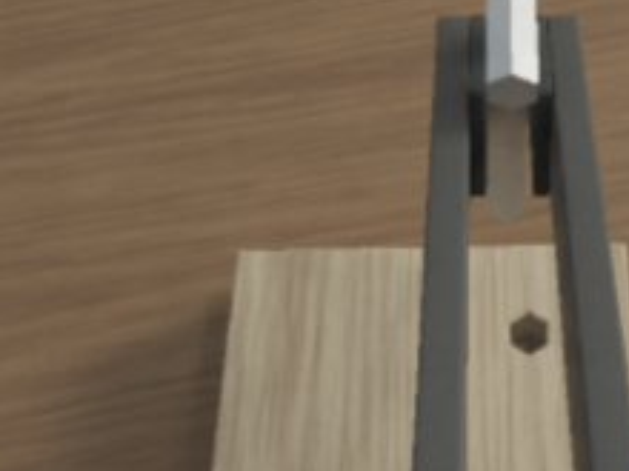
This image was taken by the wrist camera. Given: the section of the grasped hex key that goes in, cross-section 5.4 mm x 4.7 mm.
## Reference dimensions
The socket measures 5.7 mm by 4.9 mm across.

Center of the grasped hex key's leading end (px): [504, 204]
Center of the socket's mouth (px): [528, 333]
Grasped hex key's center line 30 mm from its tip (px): [508, 40]
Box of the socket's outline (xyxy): [509, 313, 547, 354]
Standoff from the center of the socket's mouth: 20.9 mm
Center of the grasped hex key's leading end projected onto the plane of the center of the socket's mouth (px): [507, 276]
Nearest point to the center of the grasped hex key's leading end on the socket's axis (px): [527, 265]
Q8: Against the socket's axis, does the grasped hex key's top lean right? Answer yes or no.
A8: Yes
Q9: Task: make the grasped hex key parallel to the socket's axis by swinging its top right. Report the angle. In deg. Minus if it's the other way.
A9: -2
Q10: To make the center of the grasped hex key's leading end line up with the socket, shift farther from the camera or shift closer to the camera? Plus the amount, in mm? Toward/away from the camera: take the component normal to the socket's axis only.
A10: Closer, 7.9 mm
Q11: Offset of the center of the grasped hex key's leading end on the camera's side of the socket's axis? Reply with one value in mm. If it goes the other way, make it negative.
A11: -7.9
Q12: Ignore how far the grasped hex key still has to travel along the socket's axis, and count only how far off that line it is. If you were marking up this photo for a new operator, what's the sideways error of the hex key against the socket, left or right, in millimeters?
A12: Left, 2.5 mm
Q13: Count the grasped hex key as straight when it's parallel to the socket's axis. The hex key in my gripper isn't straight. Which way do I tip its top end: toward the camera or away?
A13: Toward the camera.
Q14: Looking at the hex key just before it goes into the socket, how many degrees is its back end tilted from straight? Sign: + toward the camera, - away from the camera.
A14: -8°
